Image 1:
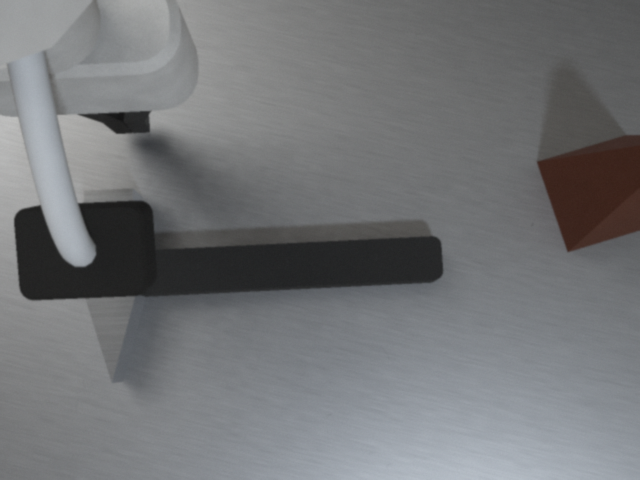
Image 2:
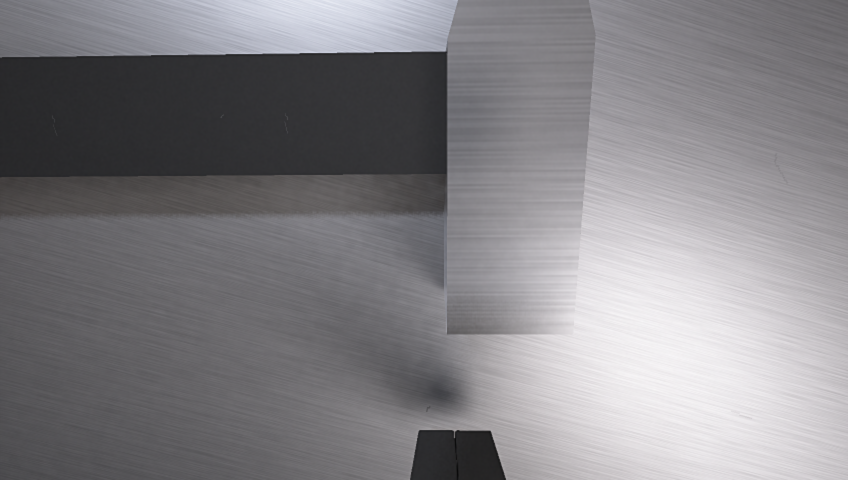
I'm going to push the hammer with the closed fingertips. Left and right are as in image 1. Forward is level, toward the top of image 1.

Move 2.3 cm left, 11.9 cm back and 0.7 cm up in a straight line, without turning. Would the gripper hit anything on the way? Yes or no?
Yes
